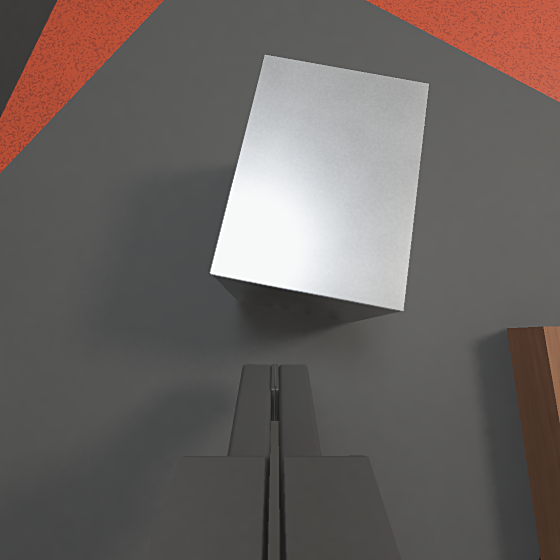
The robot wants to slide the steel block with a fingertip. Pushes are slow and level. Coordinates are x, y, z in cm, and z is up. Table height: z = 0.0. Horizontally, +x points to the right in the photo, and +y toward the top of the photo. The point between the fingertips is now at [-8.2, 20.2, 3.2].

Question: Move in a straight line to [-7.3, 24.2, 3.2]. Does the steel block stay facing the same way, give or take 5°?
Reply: Yes.
